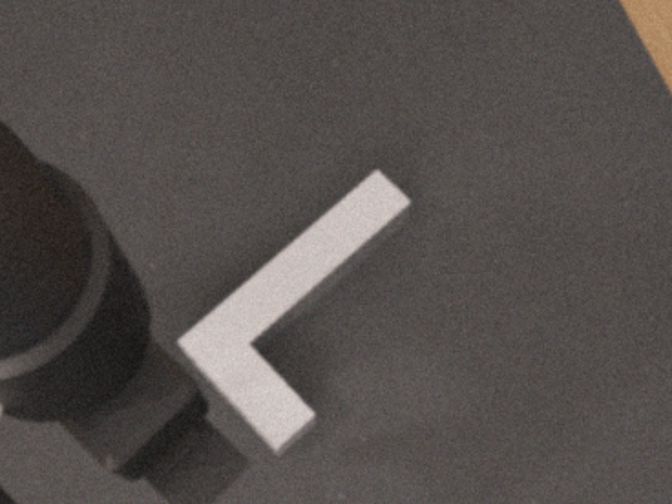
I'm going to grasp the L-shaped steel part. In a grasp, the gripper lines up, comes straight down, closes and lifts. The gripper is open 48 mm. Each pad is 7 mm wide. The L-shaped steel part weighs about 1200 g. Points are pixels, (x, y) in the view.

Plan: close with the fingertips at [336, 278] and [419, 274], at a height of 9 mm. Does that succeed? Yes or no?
No
